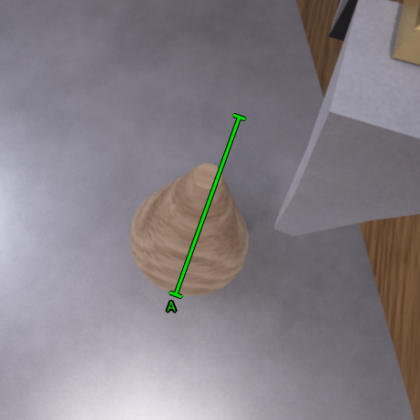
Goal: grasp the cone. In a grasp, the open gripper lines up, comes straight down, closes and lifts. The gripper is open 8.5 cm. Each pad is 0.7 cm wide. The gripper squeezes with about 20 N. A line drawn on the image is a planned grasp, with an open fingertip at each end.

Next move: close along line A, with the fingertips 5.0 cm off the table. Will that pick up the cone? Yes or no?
Yes
